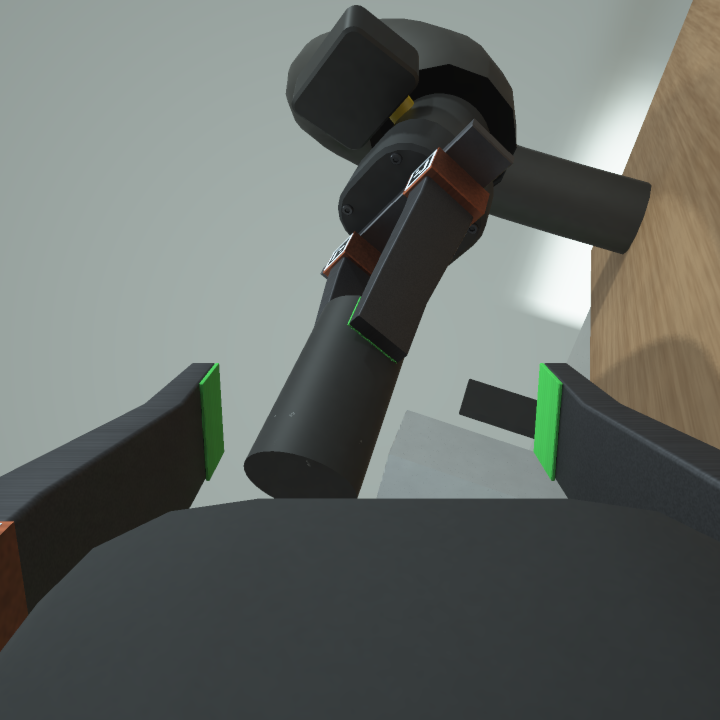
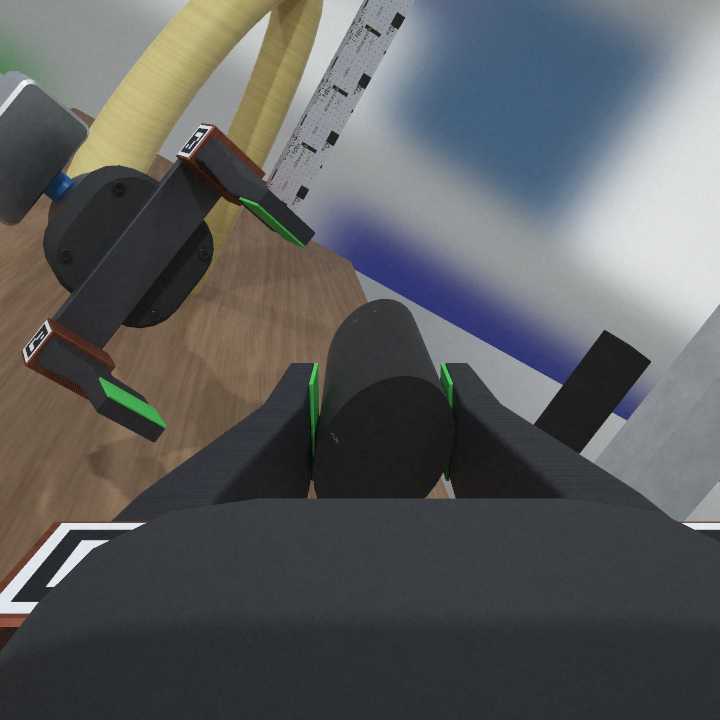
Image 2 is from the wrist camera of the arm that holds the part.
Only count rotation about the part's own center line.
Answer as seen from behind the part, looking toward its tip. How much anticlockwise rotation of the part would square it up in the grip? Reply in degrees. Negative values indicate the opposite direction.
+31
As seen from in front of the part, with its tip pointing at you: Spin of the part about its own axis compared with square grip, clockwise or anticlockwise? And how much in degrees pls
Anticlockwise, 31°
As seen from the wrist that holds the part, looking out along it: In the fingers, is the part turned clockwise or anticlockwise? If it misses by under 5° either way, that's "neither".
Clockwise
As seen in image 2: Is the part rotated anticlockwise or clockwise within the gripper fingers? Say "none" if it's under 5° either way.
Clockwise
